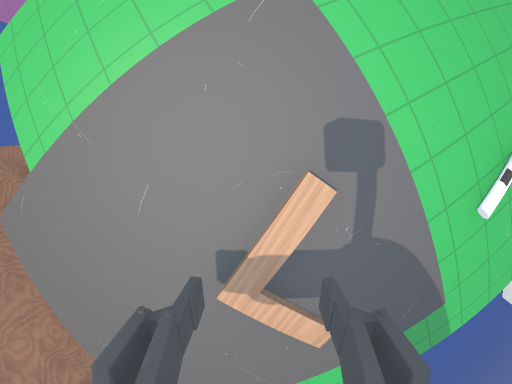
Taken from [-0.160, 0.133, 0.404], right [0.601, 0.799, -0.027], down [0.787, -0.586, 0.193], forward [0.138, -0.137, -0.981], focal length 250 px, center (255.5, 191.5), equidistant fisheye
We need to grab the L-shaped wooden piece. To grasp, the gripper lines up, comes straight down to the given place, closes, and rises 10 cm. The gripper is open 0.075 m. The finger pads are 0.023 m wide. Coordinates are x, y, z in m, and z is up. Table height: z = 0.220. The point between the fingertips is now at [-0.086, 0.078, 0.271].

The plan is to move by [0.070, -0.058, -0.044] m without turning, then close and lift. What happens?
A finger hits the L-shaped wooden piece on the way in.

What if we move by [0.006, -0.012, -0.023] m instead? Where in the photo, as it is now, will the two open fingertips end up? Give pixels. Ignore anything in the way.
[203, 287] and [304, 289]

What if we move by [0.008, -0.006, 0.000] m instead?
[204, 303] and [318, 304]

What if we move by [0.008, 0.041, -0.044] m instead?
[263, 241] and [356, 239]
